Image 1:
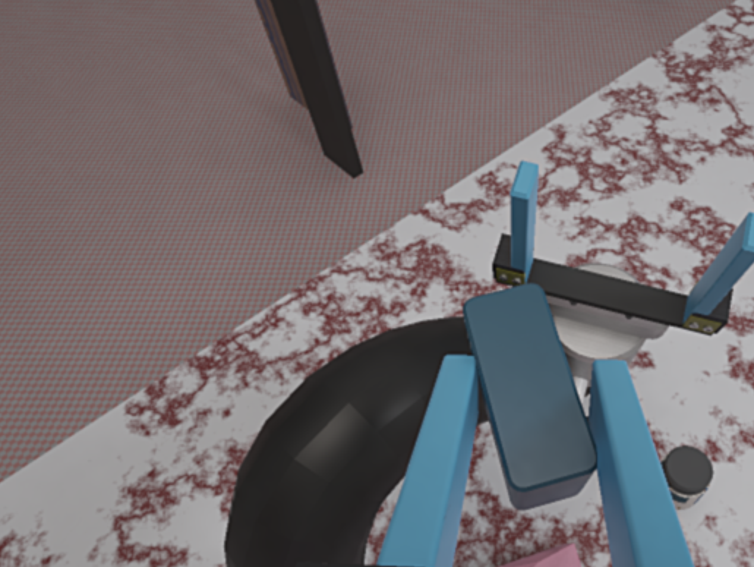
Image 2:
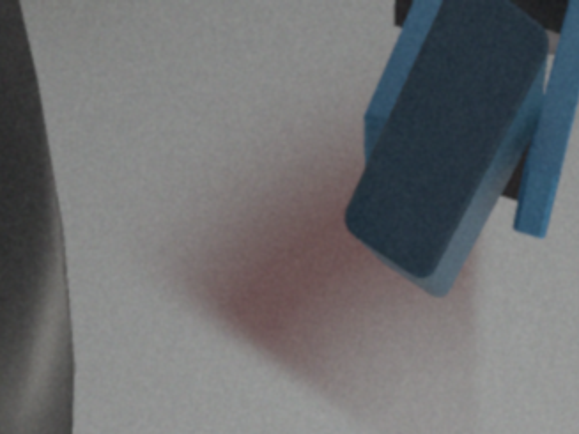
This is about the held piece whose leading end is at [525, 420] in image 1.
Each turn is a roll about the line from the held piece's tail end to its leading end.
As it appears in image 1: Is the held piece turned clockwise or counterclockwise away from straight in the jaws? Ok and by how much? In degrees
17° counterclockwise
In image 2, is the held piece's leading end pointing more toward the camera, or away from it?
toward
